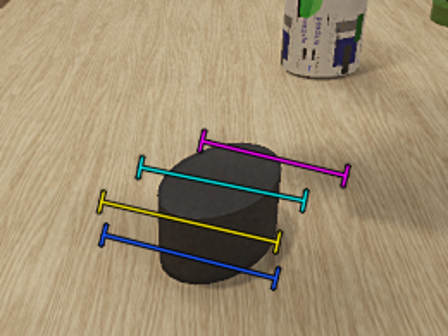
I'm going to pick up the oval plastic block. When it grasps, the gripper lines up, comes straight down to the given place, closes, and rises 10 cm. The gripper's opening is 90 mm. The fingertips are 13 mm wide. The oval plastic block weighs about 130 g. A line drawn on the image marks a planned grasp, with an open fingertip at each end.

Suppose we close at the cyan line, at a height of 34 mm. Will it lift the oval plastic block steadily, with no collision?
Yes.
